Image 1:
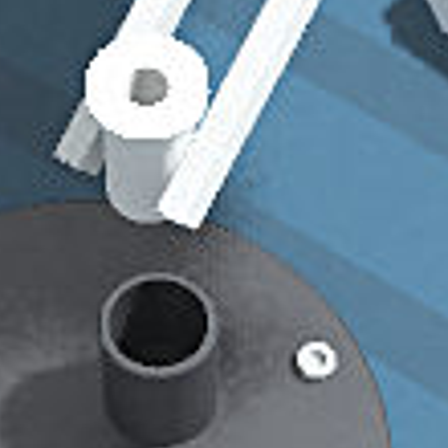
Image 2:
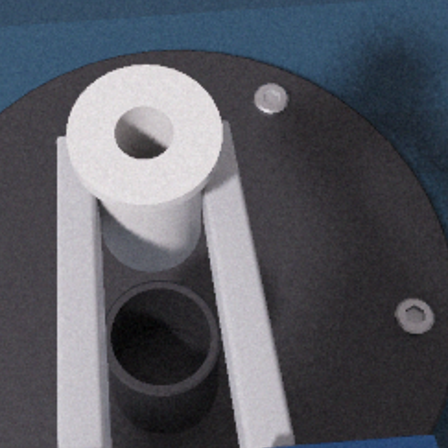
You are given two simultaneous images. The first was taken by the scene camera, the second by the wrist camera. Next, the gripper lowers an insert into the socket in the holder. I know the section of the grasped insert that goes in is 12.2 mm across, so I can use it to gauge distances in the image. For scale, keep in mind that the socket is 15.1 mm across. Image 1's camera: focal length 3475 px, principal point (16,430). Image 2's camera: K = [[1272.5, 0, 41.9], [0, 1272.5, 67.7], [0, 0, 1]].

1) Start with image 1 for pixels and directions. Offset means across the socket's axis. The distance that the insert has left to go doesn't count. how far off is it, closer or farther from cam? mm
closer, 1 mm

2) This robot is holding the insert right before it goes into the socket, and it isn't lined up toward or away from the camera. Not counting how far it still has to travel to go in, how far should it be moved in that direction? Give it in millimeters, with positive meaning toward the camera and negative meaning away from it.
-1 mm

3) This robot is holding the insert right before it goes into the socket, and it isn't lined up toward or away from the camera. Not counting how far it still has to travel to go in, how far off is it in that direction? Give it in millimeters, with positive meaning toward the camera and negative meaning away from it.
+1 mm
